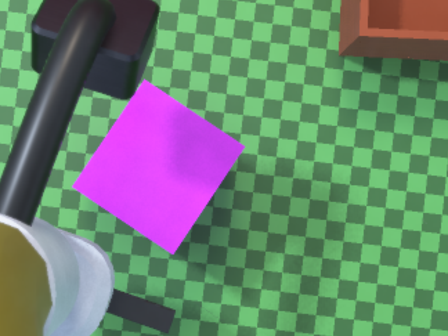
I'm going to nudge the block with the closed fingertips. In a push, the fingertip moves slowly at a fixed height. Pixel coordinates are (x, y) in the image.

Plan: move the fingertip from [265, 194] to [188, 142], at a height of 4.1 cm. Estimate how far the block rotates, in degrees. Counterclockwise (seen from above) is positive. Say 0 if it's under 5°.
41
